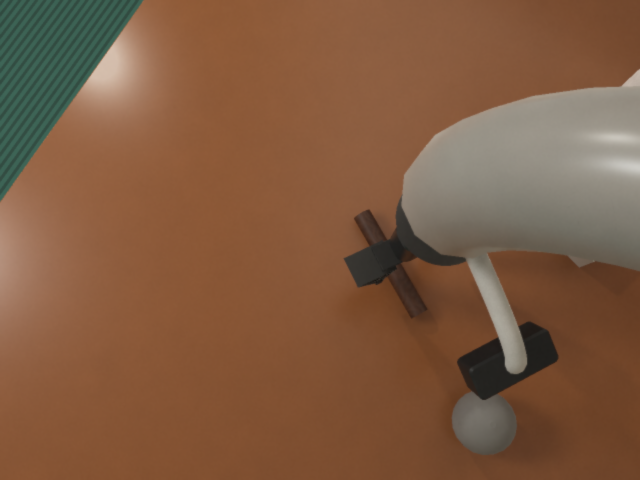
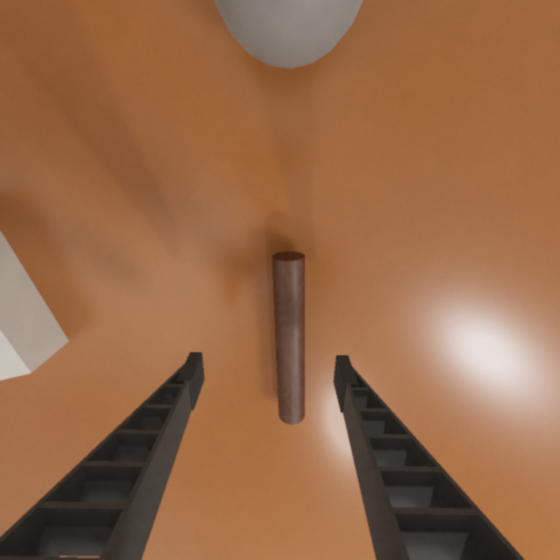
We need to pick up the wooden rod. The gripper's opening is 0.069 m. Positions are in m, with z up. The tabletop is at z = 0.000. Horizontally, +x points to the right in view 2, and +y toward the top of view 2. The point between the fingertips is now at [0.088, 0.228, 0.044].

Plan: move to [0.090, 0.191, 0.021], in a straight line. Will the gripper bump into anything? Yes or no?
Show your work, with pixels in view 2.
Path of the gripper's tip: [269, 367] to [274, 392]
Height above the table: 0.044 m to 0.021 m
Nothing is in the way.
Answer: No
